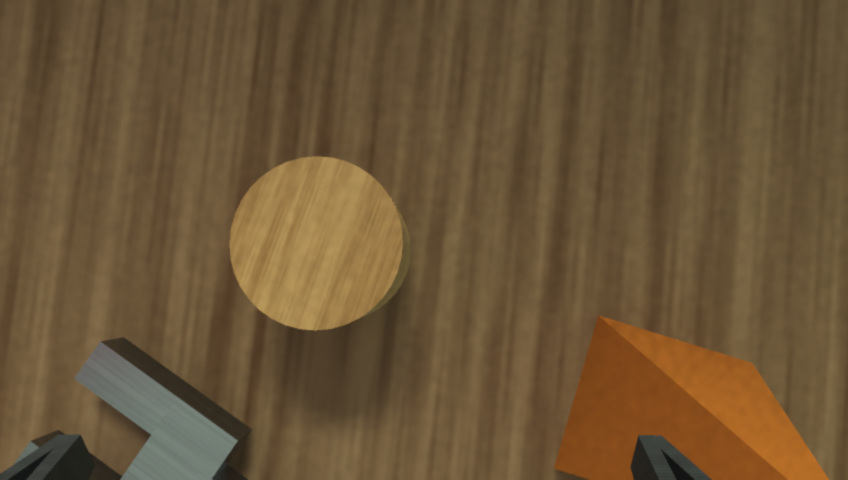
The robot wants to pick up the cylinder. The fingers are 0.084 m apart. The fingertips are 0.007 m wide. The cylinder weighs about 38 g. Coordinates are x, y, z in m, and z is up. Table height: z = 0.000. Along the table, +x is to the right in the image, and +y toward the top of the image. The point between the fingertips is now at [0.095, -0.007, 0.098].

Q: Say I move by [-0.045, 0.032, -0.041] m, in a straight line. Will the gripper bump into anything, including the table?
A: No.

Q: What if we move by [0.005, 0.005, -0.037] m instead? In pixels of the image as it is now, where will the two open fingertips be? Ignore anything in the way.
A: [215, 379] and [601, 379]
